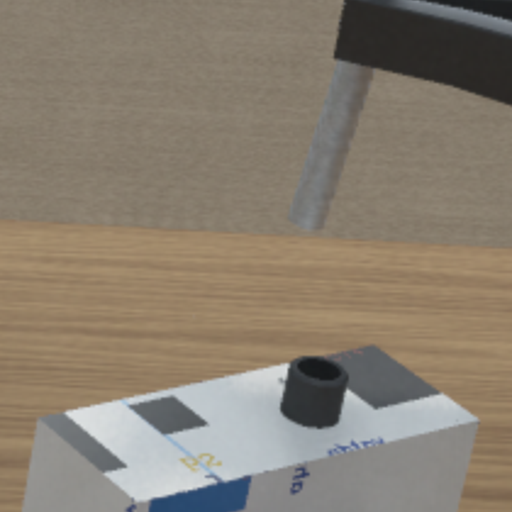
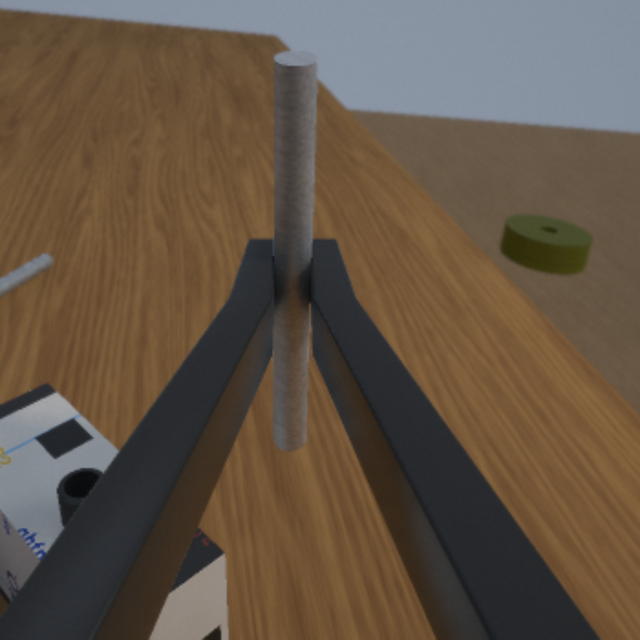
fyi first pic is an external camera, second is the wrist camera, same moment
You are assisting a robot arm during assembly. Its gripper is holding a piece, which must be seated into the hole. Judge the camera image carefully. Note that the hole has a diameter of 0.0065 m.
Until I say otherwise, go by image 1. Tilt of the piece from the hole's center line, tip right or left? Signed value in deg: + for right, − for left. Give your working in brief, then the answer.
Tip at [305, 221]
20 mm back along its center line: [342, 110]
If it were straight, that would be at [329, 107]
The difference has a component of 12.8 px right
At about 6.46 px/mm, that's 12.8 / 6.46 = 2.0 mm
Its tail end leans asin(2.0 / 20) = 6° that way, so its tip points left
=> -6
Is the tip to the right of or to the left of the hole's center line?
Left
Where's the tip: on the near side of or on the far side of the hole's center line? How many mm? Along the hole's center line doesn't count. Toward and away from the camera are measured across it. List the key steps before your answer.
Image 1: tip at [305, 221], hole at [319, 369]
Image 2: tip at [289, 438], hole at [82, 484]
Let g be the gap along the axis, d the offset away from image 1's camera, and s the offset to the right in image 1
s ≈ -6.6 mm
In image 1 it looks 22.5 mm out along the axis: 0.89 g + 0.46 d = 22.5
In image 2 it looks 37.6 mm across the axis (right is positive): 0.93 d - 0.36 s = 37.6
Solving: g = 5.7 mm, d = 37.9 mm
=> Far side, 37.9 mm
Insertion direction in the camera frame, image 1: [-0.13, 0.90, 0.42]
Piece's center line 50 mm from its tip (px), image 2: [293, 208]
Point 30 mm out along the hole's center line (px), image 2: [63, 348]
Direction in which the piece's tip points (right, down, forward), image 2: [-0.01, 0.86, 0.51]
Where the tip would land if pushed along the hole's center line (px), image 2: [289, 463]
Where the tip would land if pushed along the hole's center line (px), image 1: [299, 254]
